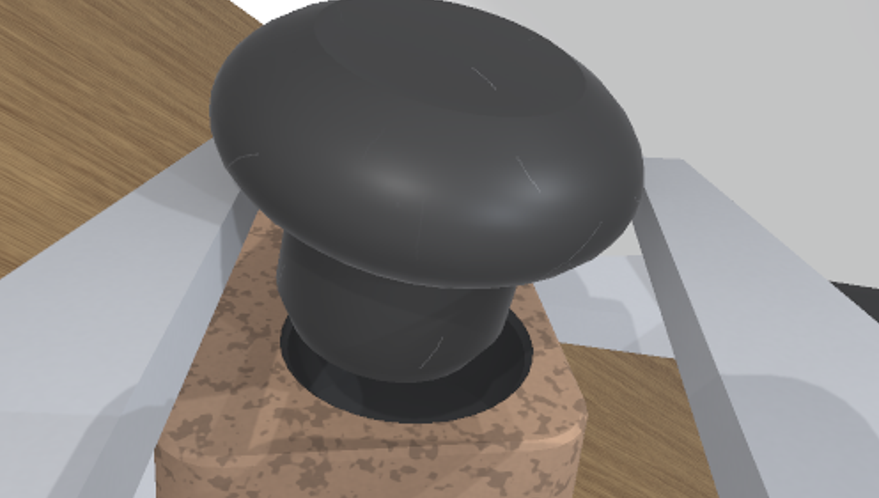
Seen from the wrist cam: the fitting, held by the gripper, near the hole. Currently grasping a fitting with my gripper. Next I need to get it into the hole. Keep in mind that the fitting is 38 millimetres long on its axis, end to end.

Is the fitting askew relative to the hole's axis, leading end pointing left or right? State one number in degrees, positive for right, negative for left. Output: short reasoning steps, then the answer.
Leading end at (387, 313)
30 mm back along its center line: (436, 114)
If it were straight, that would be at (403, 103)
The difference has a component of 33.5 px right
At about 8.47 px/mm, that's 33.5 / 8.47 = 4.0 mm
Its back end leans asin(4.0 / 30) = 8° that way, so its leading end points left
Answer: -8

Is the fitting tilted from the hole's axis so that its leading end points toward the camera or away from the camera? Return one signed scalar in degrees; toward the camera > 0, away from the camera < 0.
-4

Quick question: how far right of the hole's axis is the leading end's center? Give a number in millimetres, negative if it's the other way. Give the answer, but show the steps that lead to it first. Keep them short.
Leading end at (387, 313), hole at (408, 338)
Gap along the axis ≈ 3.9 mm
Pushed straight in, it lands at (385, 338)
Its miss has a component of 22.8 px left
Scale that way ≈ 7.49 px/mm
Offset = 22.8 / 7.49 = 3.0 mm
Answer: -3.0

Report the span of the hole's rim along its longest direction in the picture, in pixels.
238 px

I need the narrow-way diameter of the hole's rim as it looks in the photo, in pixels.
141 px

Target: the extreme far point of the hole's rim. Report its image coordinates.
(412, 275)

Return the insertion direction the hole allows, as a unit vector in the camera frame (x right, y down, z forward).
[-0.10, 0.90, 0.42]

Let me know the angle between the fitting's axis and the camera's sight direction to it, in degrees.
52°

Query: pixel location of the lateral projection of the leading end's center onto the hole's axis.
(410, 314)
